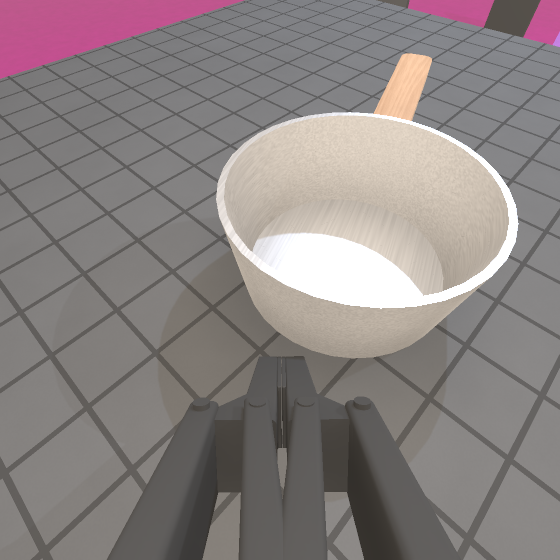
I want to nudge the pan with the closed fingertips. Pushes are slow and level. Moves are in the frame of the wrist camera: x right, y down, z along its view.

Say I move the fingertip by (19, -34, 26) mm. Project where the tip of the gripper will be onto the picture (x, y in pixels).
(322, 291)

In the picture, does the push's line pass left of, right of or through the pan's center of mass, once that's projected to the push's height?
Through it

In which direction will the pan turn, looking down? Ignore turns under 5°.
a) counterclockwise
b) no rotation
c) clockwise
b

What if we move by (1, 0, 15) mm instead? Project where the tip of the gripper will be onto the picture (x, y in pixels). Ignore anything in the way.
(283, 372)

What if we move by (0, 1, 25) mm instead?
(281, 369)

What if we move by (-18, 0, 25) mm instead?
(242, 366)

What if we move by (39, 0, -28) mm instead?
(411, 410)

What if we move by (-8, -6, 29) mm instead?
(263, 351)
